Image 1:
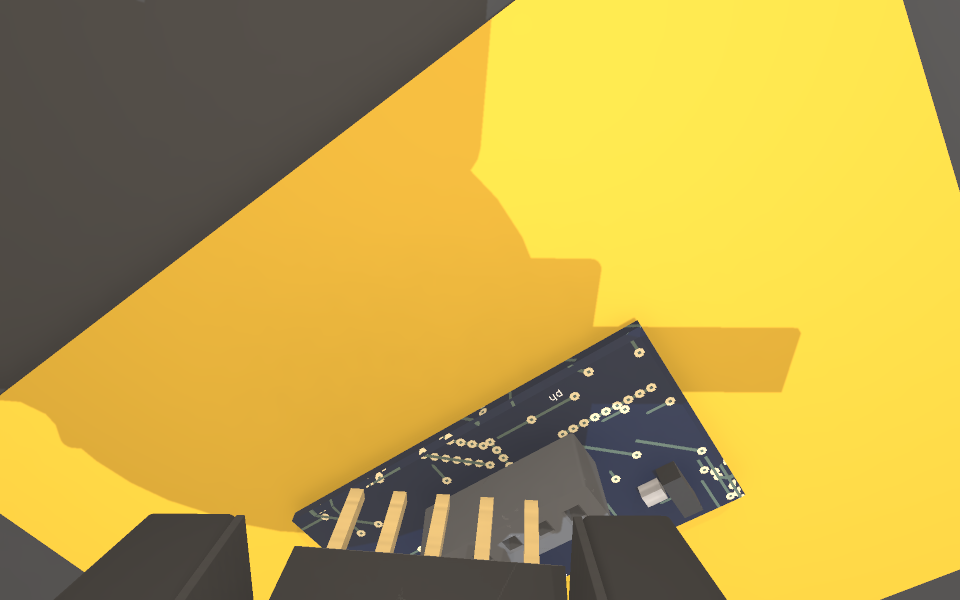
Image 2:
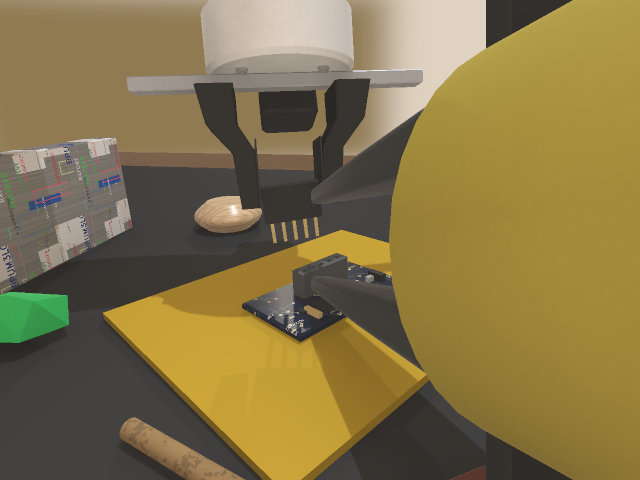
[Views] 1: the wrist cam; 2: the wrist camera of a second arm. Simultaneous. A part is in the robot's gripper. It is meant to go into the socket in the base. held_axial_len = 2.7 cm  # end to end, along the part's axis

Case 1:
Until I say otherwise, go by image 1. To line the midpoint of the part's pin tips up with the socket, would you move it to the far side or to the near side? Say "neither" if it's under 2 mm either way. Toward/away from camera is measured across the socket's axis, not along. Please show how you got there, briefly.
Image 1: leading end at (443, 499), socket at (512, 545)
Image 2: leading end at (296, 239), socket at (320, 263)
Let g be the gap along the axis, d the offset away from image 1's camera, and s the offset to the right in image 1
s ≈ -8.7 mm
In image 1 it looks -5.3 mm out along the axis: 0.76 g + 0.65 d + 0.05 s = -5.3
In image 2 it looks 11.9 mm out along the axis: 0.92 g - 0.38 d + 0.06 s = 11.9
Solving: g = 7.0 mm, d = -15.7 mm
Answer: Far side
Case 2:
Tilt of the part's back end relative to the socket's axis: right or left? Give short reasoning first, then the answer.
Leading end at (443, 499)
10 mm back along its center line: (429, 574)
If it were straight, that would be at (437, 574)
The difference has a component of 8.3 px left
At about 10.04 px/mm, that's 8.3 / 10.04 = 0.8 mm
Its back end leans asin(0.8 / 10) = 5° that way, so its leading end points right
Answer: Left
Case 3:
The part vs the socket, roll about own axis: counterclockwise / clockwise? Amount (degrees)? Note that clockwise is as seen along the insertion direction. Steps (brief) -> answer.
Across its leading end, its midline runs from (351, 493) to (537, 505)
Matched to the socket, that would run from (371, 532) to (523, 462)
So it's rolled about 35° clockwise
Answer: 35 degrees clockwise
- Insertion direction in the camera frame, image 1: [0.00, -0.43, 0.90]
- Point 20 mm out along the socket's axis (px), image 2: (319, 220)
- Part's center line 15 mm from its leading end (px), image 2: (292, 208)
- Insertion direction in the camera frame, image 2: [0.03, 0.94, 0.34]
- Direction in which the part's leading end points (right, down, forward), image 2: [0.11, 0.93, 0.35]
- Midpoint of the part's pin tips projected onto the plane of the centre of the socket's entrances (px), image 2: (297, 252)
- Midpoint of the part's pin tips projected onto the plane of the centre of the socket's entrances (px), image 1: (446, 458)
